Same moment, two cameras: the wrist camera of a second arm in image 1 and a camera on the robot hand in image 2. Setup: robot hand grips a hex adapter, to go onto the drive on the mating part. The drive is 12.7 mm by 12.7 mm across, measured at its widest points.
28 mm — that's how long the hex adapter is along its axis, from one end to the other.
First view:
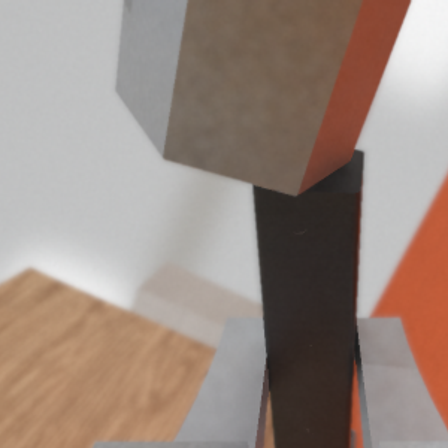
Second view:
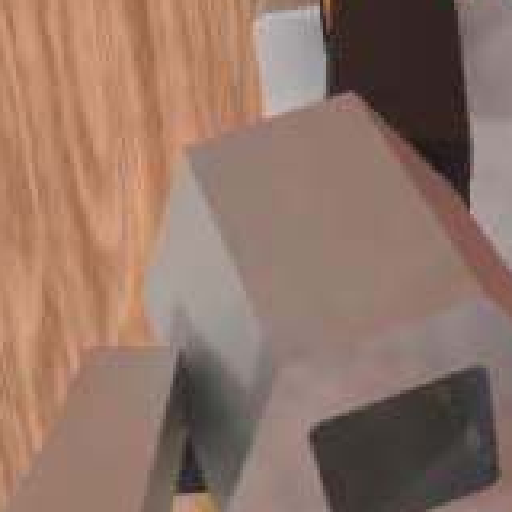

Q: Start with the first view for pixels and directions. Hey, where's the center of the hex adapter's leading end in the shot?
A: (237, 129)
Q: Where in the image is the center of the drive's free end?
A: (311, 168)
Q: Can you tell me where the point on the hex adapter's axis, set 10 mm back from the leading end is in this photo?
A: (258, 42)
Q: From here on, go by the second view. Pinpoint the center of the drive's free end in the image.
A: (397, 202)
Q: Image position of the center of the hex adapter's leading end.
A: (297, 237)
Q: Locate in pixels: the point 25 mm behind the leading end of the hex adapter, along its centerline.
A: (397, 432)
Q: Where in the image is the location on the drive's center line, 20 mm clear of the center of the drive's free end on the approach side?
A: (403, 352)
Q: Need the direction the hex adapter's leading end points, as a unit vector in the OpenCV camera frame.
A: [-0.33, -0.66, 0.67]
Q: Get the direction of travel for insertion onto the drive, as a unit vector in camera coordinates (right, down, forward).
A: [-0.01, -0.70, 0.72]
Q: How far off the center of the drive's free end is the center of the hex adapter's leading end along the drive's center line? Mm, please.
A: 5 mm
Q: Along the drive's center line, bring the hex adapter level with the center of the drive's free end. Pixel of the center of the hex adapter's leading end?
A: (299, 206)
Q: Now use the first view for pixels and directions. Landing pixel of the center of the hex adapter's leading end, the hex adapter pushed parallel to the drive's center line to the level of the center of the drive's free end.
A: (241, 166)
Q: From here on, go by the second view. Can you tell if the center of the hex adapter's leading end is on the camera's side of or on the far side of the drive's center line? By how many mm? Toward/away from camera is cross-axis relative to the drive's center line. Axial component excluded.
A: Far side, 1 mm
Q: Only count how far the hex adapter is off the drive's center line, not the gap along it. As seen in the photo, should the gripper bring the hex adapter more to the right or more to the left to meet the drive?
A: It should bring it more to the right.
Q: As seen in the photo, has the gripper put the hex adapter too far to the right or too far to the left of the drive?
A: It has put it too far to the left.
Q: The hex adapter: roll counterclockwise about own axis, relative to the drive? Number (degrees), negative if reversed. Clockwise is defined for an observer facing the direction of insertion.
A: 9
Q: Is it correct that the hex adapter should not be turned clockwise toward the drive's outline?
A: No
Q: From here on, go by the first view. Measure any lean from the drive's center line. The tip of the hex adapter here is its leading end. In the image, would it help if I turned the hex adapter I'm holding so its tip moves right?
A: Yes
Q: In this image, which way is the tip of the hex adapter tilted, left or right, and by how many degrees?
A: Left, 18 degrees
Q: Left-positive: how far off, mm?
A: 9 mm
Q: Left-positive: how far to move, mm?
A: -9 mm
